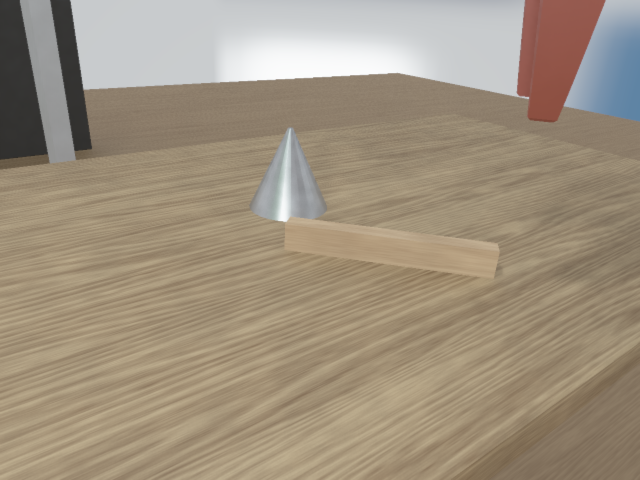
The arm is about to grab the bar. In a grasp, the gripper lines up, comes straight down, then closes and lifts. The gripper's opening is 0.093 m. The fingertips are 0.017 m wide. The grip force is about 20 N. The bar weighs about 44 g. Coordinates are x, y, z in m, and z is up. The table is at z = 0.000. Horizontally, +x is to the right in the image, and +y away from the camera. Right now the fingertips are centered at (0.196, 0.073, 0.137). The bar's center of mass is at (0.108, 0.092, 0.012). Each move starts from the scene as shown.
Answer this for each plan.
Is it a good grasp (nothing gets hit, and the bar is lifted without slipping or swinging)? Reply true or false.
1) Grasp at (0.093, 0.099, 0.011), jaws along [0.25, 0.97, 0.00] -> true
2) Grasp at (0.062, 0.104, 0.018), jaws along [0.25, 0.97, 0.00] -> true
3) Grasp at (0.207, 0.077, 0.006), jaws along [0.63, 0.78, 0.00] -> false
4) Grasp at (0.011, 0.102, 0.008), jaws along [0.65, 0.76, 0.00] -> false
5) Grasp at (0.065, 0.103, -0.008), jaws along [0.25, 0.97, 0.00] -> false
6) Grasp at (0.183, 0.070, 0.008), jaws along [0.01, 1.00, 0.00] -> true
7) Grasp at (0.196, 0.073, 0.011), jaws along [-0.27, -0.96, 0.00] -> true
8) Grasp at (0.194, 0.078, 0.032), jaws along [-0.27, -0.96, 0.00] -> false
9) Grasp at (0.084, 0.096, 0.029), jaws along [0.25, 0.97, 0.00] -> false
